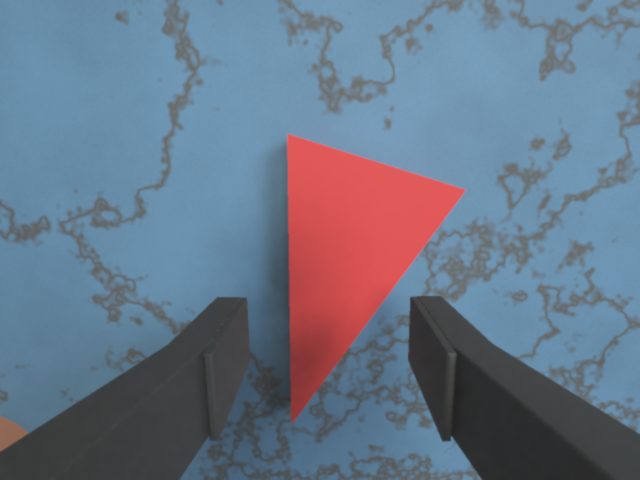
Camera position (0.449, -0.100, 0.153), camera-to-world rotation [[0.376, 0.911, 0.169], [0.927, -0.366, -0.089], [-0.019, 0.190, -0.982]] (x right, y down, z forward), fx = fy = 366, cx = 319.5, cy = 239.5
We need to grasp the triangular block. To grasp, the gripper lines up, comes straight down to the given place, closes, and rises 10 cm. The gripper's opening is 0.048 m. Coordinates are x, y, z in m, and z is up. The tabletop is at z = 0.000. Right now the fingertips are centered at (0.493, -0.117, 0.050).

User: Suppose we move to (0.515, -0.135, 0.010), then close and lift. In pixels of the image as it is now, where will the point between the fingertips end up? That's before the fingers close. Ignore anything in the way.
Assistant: (308, 346)

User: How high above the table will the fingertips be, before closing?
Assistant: 0.010 m

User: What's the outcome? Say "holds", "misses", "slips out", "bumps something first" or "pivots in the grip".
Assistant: holds

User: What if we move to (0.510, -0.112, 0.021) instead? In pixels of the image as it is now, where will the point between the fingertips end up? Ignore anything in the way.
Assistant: (357, 330)

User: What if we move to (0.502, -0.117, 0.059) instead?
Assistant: (340, 371)
